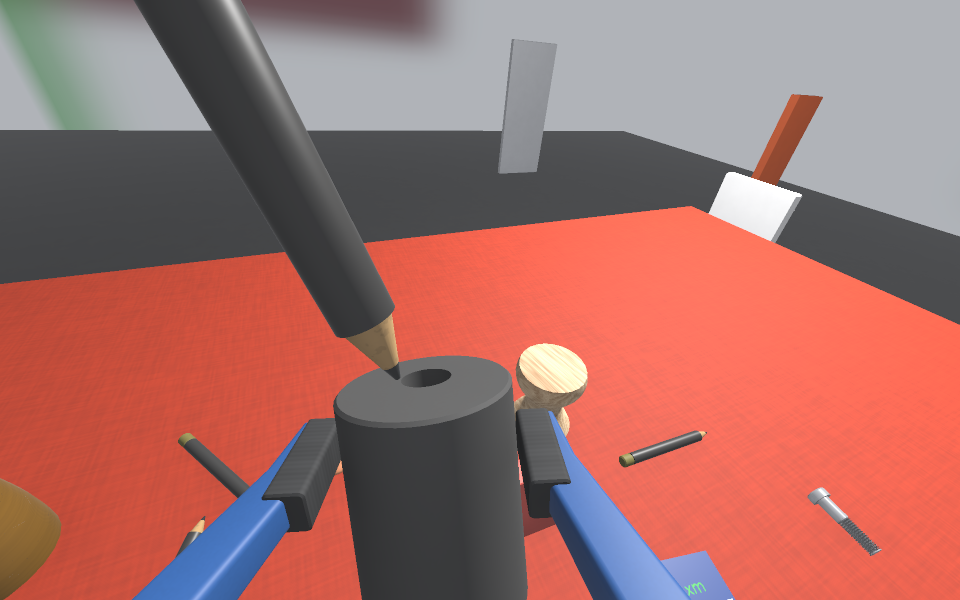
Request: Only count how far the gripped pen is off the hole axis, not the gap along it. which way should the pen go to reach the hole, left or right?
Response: right
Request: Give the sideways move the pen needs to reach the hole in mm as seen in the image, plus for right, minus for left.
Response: +6.1 mm
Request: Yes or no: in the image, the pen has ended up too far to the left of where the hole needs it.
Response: Yes
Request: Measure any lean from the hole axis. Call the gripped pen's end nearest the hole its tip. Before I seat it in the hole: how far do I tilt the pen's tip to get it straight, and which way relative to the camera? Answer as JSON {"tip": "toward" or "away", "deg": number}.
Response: {"tip": "toward", "deg": 13}
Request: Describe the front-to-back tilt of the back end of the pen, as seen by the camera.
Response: Leaning toward the camera
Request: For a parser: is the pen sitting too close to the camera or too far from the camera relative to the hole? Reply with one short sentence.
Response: It is too close to the camera.
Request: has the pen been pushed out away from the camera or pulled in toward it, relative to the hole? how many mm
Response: pulled in toward the camera, 51.6 mm
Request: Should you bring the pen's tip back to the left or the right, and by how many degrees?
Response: The left, 18°
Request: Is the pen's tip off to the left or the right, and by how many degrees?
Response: The right, 18°
